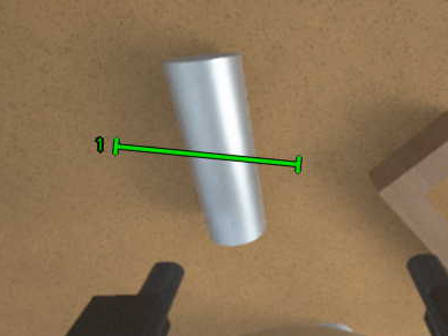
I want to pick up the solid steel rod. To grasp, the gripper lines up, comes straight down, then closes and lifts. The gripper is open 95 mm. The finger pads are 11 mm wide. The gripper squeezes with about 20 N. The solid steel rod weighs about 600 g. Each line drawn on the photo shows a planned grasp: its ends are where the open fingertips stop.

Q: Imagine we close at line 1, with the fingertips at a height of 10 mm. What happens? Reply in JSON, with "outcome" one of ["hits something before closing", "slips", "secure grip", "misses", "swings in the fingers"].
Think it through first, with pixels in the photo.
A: Open fingertips: [116, 146] and [298, 164]
Way in: clear.
The fingers overlap it by 23 mm from their tips.
Width at the pads: 28 mm
Once gripped, the pads press on it about 10° from head-on.
Weight: about 600 g
Center of mass: [222, 155], 3 mm horizontally from the middle of where it's gripped
The pads can hold that.
Answer: {"outcome": "secure grip"}
